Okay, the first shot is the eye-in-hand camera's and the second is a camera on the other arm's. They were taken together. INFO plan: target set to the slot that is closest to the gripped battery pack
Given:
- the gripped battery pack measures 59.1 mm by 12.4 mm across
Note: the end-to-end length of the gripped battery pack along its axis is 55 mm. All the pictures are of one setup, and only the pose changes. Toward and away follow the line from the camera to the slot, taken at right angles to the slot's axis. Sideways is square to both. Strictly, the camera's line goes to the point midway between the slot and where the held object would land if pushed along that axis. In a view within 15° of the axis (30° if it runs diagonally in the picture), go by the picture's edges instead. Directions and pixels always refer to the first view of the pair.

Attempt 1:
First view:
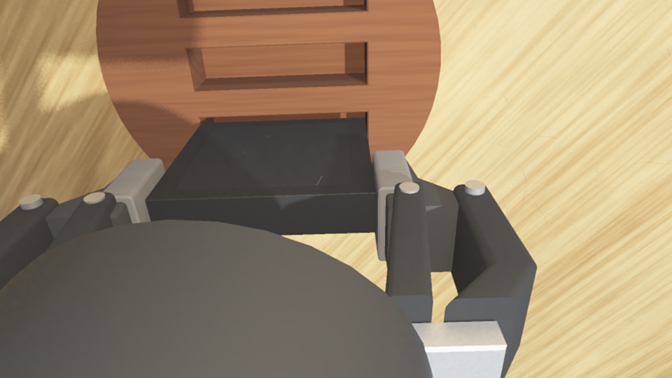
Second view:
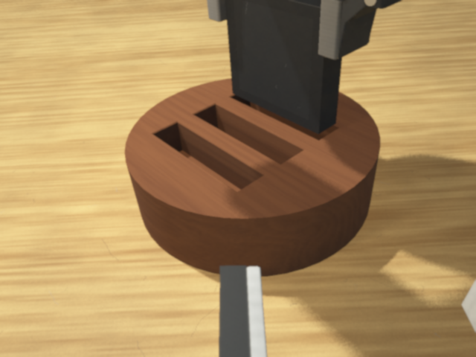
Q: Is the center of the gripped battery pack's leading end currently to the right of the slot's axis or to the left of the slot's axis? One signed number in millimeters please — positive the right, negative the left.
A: 0.0
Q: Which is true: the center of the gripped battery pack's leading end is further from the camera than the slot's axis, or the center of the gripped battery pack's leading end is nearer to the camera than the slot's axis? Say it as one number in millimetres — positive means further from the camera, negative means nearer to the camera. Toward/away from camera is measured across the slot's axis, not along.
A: 0.0
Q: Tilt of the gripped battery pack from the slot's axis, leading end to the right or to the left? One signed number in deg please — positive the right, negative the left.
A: 0
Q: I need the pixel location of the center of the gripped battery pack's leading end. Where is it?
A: (284, 135)
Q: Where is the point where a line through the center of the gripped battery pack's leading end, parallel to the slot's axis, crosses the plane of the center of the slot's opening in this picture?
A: (284, 134)
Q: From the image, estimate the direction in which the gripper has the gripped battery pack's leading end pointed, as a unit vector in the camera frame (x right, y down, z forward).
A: [0.00, -0.48, 0.88]
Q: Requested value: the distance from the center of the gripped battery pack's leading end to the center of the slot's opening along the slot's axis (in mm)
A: 1.7 mm

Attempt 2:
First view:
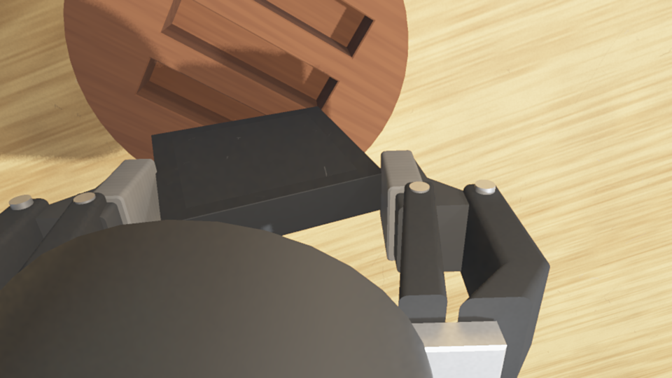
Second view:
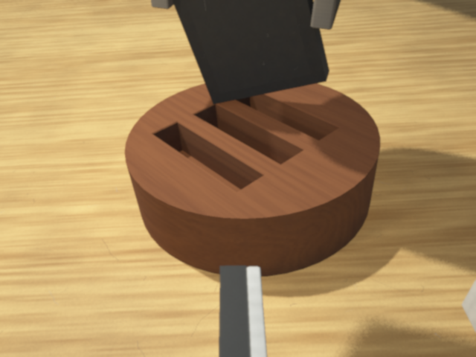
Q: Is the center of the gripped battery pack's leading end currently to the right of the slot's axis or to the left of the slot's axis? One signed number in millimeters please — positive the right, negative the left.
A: +7.6
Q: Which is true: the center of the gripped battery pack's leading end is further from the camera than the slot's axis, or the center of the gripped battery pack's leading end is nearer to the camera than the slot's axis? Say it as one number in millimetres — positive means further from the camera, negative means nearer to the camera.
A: +1.4
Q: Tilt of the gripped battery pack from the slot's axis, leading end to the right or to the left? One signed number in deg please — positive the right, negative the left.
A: -16
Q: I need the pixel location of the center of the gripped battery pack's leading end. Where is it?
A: (241, 135)
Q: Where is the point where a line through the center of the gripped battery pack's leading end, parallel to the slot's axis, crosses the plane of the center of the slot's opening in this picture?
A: (243, 125)
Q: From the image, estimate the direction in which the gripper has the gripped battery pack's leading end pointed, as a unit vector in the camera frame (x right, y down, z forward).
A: [-0.38, -0.47, 0.80]
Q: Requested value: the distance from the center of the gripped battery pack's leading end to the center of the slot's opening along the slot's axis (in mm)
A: 9.6 mm

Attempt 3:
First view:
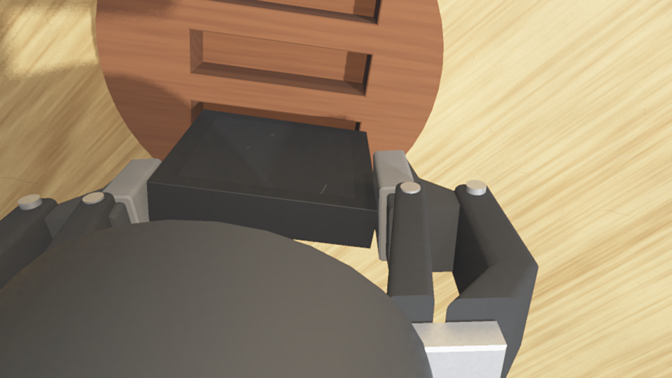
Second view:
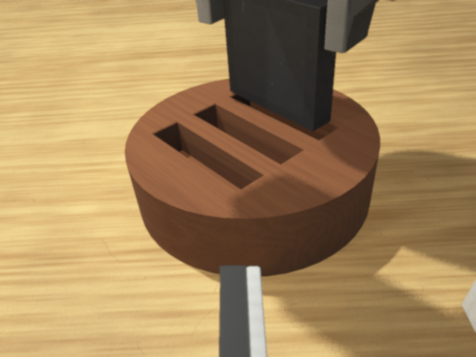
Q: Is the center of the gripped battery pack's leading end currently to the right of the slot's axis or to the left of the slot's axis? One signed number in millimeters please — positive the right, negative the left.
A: +3.9
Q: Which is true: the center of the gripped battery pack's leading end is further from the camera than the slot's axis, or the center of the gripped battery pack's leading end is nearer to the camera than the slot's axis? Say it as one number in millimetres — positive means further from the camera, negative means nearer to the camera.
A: +0.4
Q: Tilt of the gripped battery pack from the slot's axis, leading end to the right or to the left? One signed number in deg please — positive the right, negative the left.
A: 0
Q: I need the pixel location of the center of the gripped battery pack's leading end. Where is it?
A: (284, 136)
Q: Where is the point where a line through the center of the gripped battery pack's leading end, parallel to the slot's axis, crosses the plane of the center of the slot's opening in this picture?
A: (285, 134)
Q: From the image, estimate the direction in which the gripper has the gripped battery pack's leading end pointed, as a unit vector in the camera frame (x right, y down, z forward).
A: [0.00, -0.47, 0.88]
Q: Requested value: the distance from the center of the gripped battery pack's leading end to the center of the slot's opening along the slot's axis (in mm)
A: 1.1 mm

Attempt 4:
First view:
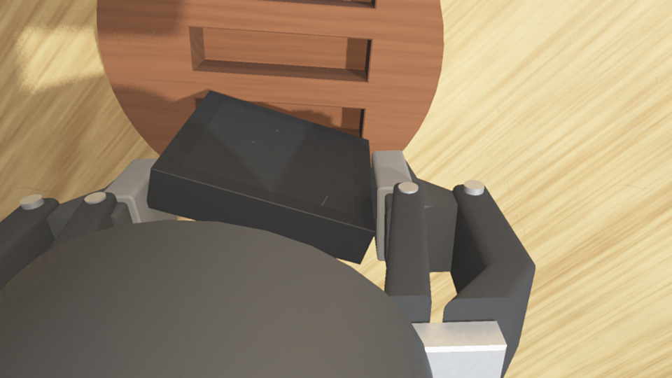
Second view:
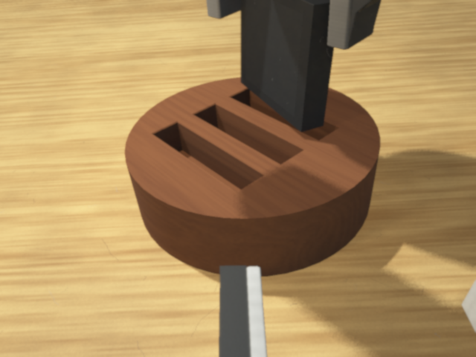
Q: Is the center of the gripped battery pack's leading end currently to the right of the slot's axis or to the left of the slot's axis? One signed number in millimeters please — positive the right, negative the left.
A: +3.2
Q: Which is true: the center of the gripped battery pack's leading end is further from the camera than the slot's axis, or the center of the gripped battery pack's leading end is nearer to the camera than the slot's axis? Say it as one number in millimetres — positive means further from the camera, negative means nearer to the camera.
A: +0.8
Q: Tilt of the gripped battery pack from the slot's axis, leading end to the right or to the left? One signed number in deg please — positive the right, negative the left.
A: 0
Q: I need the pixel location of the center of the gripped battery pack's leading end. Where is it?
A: (287, 130)
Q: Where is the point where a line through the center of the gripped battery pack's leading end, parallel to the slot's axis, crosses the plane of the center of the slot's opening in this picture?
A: (288, 127)
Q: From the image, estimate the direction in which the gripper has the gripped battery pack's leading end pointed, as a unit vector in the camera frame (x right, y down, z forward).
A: [0.02, -0.53, 0.85]
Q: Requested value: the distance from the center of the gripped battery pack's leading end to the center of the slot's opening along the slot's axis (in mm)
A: 2.9 mm
